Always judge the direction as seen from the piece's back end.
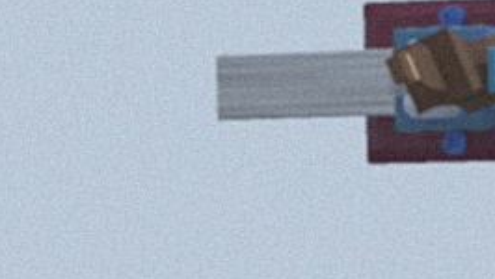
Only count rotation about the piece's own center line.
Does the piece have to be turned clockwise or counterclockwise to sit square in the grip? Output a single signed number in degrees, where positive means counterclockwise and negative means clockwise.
+22
